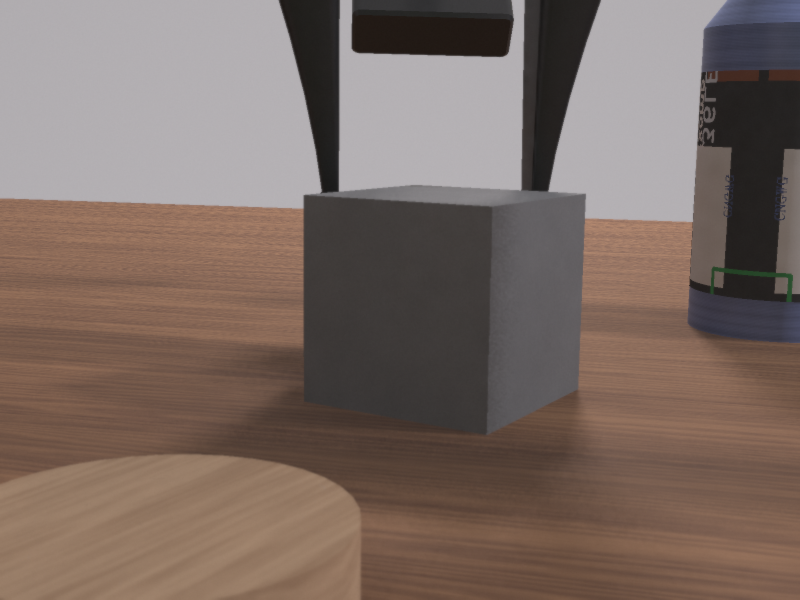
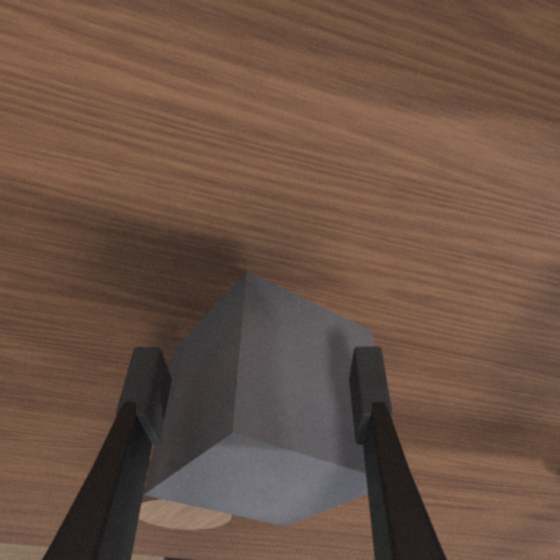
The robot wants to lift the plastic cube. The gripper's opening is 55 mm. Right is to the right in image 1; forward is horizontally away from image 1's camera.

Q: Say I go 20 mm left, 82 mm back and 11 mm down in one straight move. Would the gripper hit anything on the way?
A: Yes
